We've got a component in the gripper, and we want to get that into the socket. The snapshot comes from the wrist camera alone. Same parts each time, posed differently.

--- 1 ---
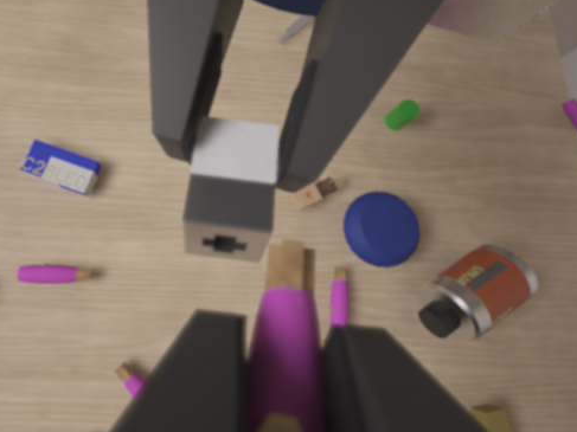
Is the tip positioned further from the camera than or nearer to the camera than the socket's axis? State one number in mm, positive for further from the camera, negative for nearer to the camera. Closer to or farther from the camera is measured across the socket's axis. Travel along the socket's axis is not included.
-3.6

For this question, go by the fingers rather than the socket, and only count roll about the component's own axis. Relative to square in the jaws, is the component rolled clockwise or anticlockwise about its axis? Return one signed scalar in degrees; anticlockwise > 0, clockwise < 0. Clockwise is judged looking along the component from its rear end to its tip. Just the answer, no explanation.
+7

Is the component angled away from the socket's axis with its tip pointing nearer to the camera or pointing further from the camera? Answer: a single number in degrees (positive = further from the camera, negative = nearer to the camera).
+6

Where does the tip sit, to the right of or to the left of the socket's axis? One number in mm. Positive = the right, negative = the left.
+12.0
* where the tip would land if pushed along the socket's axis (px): (291, 242)
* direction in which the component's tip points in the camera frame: [0.17, -0.81, 0.55]

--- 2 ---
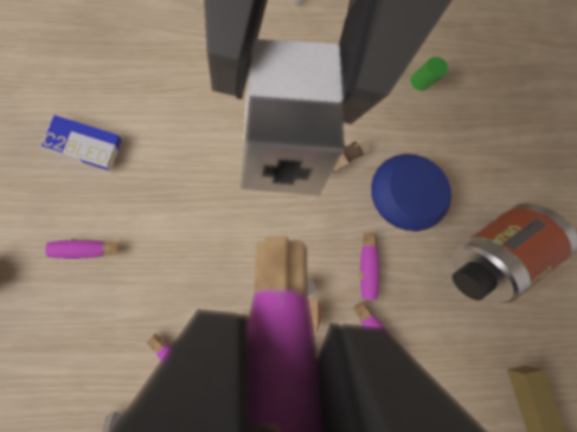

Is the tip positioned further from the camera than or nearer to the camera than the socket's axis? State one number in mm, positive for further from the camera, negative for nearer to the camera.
+2.4

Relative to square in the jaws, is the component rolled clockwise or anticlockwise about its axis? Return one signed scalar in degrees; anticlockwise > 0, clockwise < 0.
+25

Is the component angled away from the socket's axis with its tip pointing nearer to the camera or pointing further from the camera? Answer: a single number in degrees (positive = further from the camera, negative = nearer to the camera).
-1

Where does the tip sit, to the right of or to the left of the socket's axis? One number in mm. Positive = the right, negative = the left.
-0.6
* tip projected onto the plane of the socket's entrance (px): (283, 179)
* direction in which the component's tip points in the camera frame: [0.09, -0.90, 0.42]

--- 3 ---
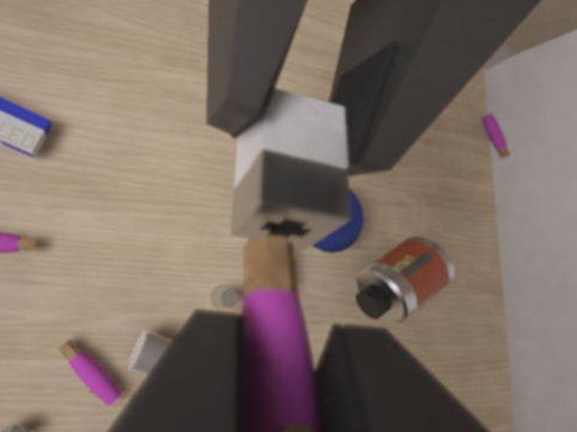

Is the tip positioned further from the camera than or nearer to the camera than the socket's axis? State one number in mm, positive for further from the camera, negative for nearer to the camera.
-1.5

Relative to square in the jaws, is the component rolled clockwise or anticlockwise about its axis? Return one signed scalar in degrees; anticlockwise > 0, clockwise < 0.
-11

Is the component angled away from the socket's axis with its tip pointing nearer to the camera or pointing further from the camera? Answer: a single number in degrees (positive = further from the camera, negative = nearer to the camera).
-1

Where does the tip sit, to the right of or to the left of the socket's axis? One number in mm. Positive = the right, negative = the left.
-3.0
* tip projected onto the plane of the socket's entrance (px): (268, 225)
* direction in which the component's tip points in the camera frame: [0.00, -0.90, 0.44]
